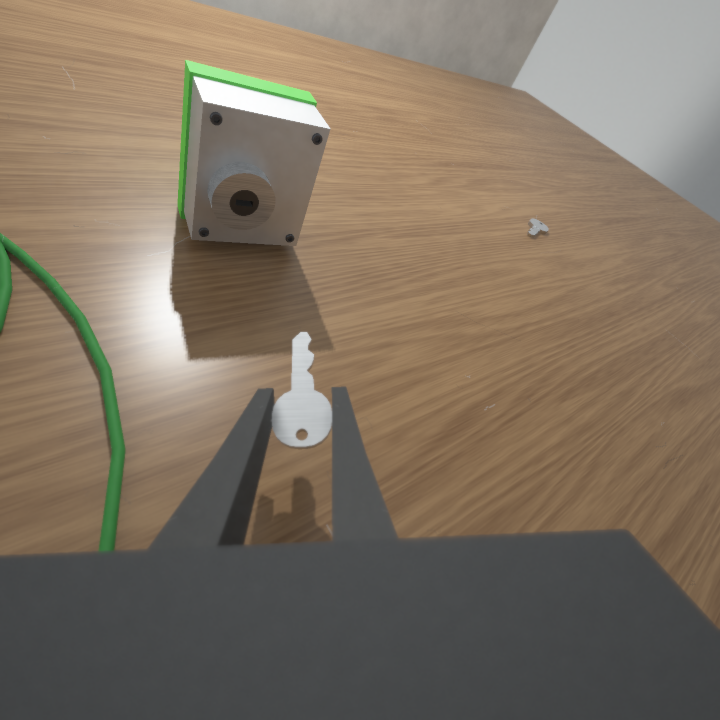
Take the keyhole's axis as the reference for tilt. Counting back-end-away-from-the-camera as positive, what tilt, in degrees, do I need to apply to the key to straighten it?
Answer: -7 degrees
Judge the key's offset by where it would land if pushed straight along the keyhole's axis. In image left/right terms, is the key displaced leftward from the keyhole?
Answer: No
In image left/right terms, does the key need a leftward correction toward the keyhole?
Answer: Yes
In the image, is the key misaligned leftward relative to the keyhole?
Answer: No
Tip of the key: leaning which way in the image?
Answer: Right
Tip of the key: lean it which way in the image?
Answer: Left
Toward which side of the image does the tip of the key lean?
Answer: Right
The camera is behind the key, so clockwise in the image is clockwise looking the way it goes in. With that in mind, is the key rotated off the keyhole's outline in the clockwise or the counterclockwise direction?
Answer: It's rotated off in the counterclockwise direction.
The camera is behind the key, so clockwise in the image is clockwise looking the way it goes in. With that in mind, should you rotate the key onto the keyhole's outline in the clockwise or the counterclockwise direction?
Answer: Rotate it in the clockwise direction.
